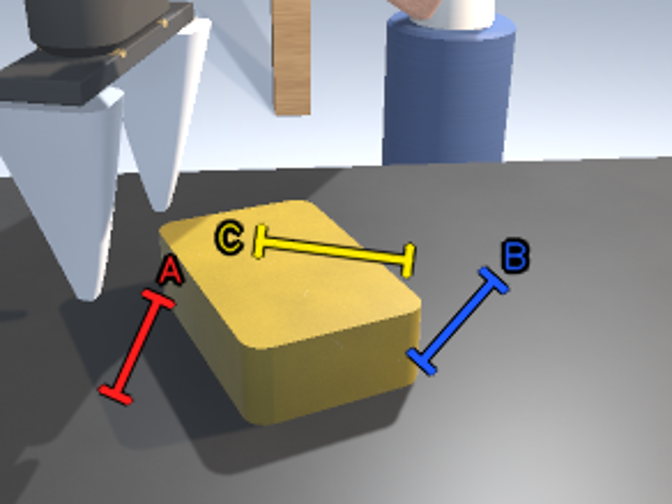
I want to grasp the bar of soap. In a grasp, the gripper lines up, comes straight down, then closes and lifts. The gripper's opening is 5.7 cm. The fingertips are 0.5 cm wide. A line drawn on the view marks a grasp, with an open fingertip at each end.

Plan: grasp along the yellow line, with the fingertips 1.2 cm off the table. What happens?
A finger hits the bar of soap on the way in.
